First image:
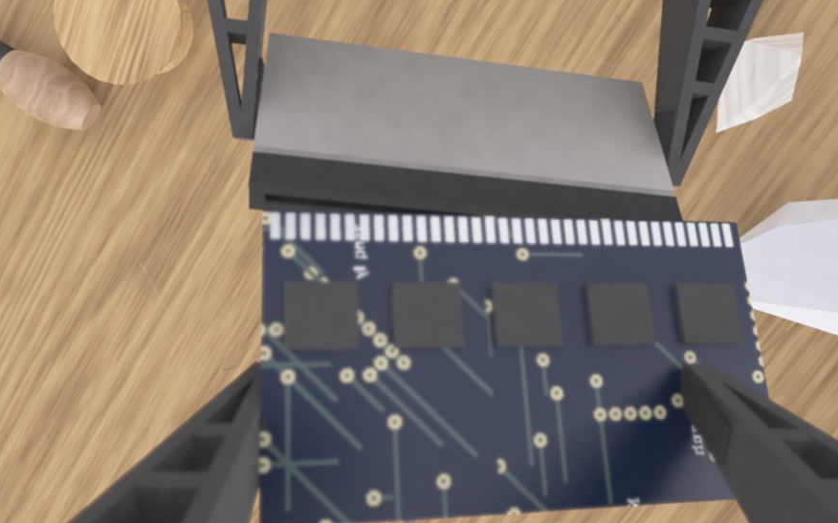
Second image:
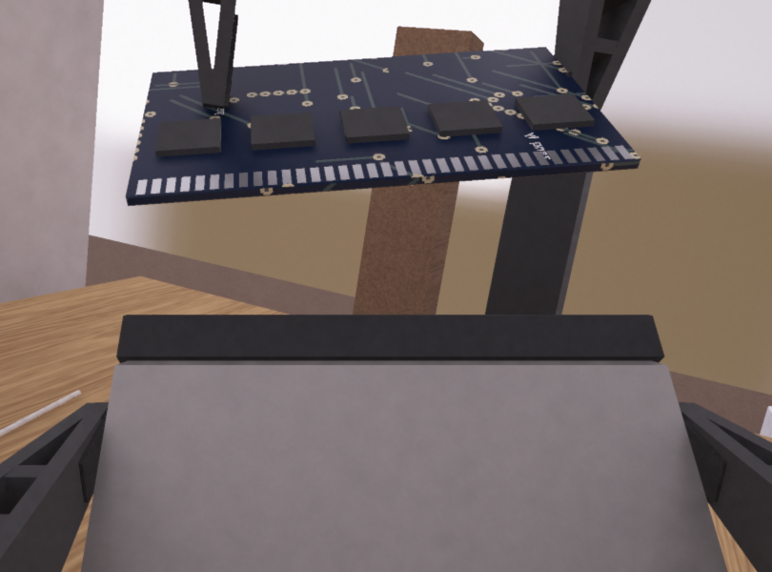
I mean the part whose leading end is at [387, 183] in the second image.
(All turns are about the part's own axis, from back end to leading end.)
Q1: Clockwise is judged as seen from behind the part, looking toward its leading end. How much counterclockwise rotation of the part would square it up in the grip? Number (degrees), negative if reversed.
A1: 12.2

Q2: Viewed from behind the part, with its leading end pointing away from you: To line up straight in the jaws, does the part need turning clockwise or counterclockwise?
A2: counterclockwise
